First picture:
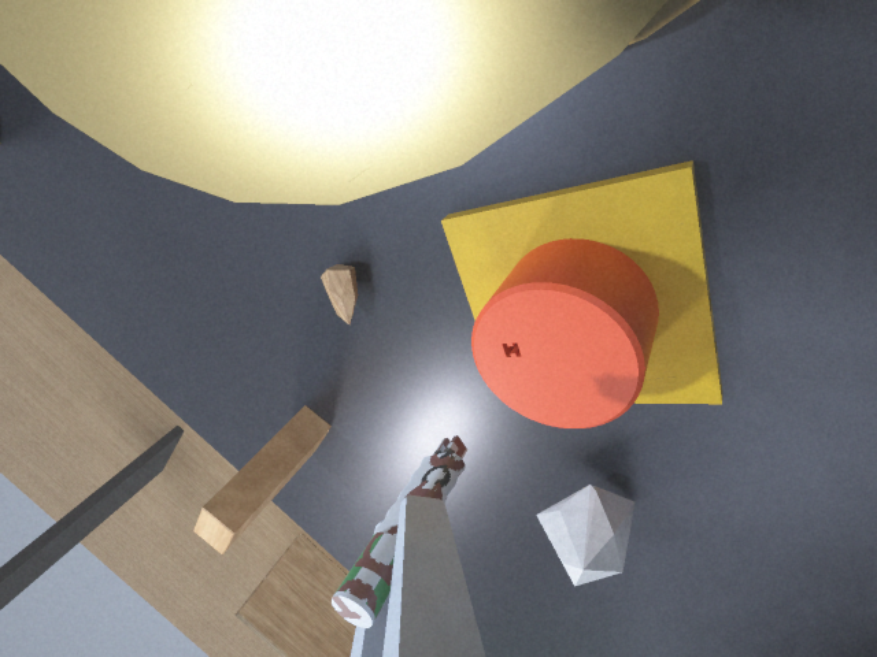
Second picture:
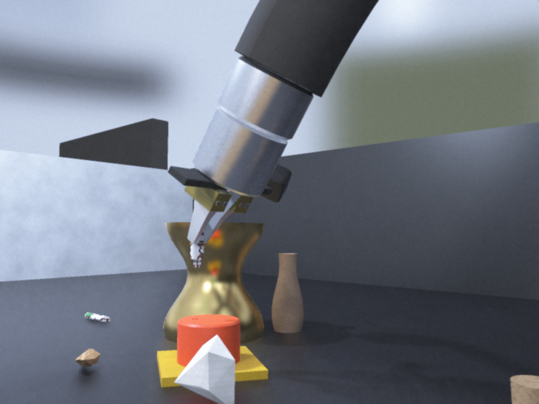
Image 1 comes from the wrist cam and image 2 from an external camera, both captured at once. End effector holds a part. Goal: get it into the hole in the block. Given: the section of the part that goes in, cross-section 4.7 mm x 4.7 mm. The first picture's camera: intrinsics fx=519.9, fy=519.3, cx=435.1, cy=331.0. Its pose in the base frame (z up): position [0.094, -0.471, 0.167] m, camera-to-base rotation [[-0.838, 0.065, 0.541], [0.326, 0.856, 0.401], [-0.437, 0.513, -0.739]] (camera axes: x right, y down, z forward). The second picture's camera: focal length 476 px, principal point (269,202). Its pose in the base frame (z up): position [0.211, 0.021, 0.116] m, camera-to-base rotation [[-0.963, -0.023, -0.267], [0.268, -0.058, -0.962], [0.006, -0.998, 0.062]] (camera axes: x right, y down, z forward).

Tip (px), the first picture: (455,443)
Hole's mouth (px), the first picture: (511,350)
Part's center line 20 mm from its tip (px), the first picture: (417,504)
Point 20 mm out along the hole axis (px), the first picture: (488,388)
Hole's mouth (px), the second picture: (195,318)
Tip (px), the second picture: (197,267)
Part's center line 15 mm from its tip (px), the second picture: (197,250)
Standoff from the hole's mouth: 43.8 mm
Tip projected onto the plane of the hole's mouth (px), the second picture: (196,318)
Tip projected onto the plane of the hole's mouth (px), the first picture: (514,348)
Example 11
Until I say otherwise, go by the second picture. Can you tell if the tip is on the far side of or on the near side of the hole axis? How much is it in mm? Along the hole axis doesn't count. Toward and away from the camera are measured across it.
Far side, 0.8 mm
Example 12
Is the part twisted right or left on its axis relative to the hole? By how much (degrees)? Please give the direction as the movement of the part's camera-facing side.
Right, 16 degrees
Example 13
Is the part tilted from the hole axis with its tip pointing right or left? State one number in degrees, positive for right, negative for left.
0
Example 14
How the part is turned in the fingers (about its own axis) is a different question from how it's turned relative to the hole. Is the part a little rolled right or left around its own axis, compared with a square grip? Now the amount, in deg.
Left, 24 degrees
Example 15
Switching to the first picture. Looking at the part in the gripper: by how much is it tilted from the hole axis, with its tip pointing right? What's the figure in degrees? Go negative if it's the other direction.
0
